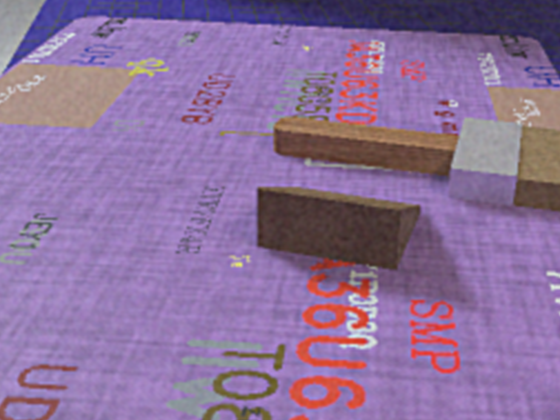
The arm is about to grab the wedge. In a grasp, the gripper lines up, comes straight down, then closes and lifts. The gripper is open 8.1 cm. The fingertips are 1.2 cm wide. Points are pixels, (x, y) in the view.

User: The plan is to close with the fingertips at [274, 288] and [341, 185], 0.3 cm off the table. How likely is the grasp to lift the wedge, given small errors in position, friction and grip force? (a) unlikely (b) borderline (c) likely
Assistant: b
